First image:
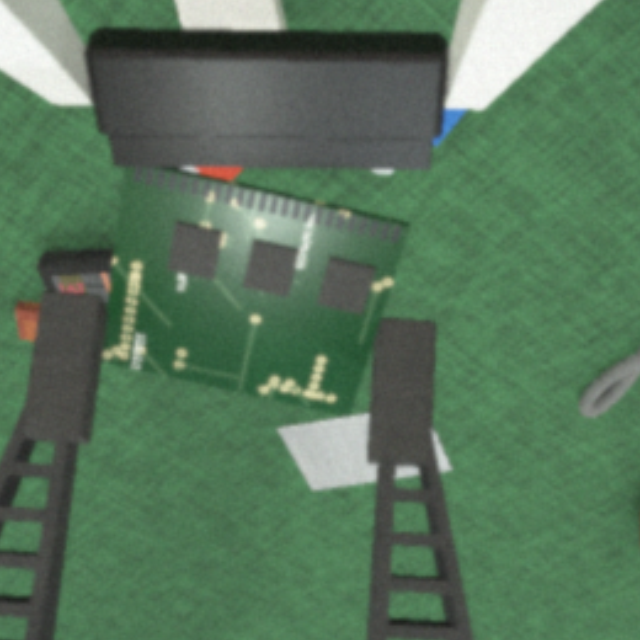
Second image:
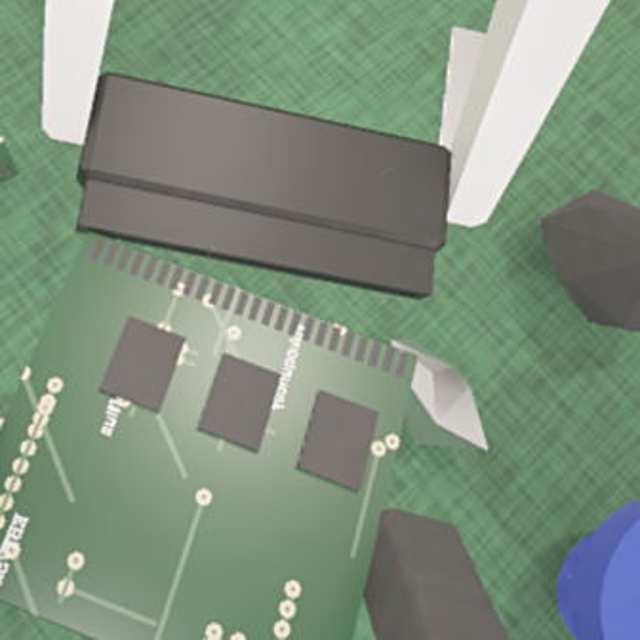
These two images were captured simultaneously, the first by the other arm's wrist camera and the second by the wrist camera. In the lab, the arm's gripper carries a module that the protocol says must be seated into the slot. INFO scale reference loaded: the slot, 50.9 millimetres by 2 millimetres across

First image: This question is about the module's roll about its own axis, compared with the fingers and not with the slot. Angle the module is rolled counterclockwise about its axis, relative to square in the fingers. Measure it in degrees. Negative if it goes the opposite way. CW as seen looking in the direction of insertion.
5
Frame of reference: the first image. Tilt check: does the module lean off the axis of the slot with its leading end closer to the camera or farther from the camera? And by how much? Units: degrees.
6° farther
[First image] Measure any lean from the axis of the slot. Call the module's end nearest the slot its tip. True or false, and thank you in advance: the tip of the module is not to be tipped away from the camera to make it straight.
True
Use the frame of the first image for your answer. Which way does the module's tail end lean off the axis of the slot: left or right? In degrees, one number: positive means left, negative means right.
13
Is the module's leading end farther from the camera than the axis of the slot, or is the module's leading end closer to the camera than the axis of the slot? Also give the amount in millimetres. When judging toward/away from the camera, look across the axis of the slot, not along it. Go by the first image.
2.8 mm closer
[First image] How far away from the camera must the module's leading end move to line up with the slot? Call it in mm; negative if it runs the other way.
2.8
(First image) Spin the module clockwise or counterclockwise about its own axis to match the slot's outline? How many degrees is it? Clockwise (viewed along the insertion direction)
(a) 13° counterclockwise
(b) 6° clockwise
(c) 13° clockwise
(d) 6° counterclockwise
b
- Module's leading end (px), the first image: [269, 191]
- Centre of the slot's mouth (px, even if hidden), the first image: [273, 158]
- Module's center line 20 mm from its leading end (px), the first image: [250, 279]
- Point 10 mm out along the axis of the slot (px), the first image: [275, 201]
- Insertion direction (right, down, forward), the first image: [0.02, -0.75, -0.66]
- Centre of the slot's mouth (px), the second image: [254, 263]
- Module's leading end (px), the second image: [250, 293]
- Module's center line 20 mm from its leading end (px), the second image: [205, 427]
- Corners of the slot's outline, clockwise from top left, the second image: [88, 229], [416, 294], [411, 296], [87, 232]
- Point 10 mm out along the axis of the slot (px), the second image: [245, 330]
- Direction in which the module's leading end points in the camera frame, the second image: [0.34, -0.83, 0.45]
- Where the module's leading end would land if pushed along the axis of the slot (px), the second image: [255, 259]
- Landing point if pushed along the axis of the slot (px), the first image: [268, 168]
